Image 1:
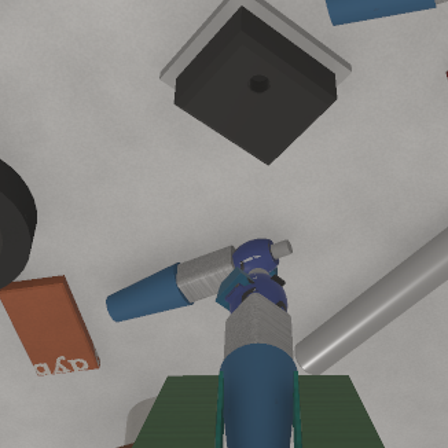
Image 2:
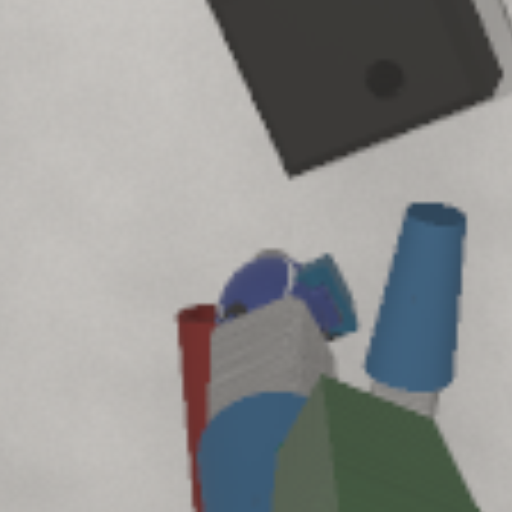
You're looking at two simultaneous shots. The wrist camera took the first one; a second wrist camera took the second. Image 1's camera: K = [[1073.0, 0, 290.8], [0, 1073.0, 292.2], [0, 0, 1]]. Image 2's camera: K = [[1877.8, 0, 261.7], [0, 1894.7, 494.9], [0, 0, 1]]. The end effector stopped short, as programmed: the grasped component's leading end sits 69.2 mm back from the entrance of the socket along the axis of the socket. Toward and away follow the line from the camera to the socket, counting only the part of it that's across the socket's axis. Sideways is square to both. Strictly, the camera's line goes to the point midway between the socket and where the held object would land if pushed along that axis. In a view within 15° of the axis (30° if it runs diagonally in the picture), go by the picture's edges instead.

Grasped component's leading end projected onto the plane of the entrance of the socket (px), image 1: (258, 84)
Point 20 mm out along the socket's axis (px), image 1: (259, 132)
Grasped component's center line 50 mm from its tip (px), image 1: (258, 428)
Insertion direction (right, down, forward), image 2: [0.22, -0.47, 0.86]
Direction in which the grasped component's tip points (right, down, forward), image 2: [0.00, -0.57, 0.82]
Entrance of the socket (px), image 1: (259, 84)
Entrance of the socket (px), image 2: (384, 80)

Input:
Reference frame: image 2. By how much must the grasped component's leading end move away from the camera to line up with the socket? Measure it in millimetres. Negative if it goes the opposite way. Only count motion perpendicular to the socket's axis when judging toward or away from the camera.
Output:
0.3
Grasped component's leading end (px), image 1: (258, 277)
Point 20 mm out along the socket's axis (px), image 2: (357, 125)

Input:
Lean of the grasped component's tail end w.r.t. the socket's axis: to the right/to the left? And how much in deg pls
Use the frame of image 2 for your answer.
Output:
Right, 14.5°

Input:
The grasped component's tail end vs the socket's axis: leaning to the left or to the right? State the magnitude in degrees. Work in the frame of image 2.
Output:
Right, 14.5°
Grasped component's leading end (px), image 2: (272, 267)
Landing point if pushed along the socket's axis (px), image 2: (385, 78)
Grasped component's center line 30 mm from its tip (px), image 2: (274, 426)

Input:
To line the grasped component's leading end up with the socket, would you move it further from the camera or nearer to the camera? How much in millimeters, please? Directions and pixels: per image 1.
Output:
0.0 mm

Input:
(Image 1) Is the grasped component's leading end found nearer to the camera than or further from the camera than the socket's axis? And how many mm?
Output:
0.0 mm

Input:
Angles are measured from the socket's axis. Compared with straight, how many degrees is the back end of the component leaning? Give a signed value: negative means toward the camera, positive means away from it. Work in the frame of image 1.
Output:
-14.5°

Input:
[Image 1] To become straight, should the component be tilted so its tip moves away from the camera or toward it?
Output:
It should be tilted so its tip moves toward the camera.
